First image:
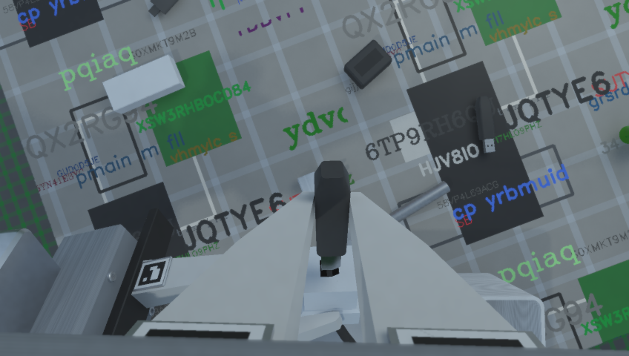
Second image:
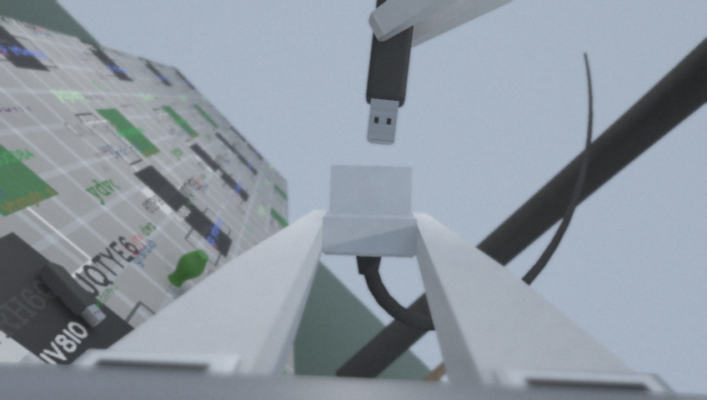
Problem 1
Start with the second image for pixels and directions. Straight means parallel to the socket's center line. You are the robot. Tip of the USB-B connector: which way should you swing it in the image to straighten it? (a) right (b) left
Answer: a

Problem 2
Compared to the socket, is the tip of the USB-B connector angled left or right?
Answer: Left.

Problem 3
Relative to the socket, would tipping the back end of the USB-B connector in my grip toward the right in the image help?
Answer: No

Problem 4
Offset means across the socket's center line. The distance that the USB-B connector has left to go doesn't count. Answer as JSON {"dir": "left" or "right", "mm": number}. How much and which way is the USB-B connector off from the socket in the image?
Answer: {"dir": "right", "mm": 2.4}

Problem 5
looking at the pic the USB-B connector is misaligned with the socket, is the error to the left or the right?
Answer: to the right

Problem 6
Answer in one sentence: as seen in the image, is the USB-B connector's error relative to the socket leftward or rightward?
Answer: Its error is rightward.
